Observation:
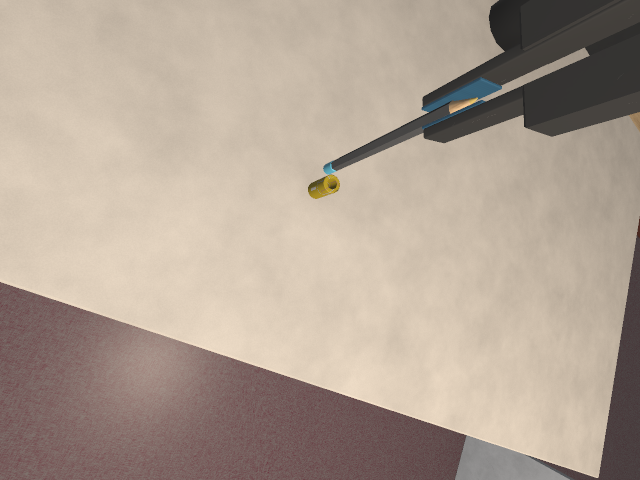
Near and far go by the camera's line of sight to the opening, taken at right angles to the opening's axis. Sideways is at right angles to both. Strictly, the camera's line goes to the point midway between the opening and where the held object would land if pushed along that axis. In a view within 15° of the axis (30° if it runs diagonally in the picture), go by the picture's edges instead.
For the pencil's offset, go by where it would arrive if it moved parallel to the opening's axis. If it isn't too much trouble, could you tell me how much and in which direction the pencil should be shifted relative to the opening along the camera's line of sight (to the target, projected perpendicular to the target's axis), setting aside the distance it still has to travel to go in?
5 mm away from the camera
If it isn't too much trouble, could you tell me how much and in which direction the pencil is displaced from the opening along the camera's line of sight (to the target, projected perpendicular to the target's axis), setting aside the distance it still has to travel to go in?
5 mm toward the camera
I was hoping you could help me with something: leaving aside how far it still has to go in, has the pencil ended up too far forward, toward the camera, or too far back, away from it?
forward
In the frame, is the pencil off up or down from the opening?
up
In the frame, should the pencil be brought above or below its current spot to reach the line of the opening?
Below
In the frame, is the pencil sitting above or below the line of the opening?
Above
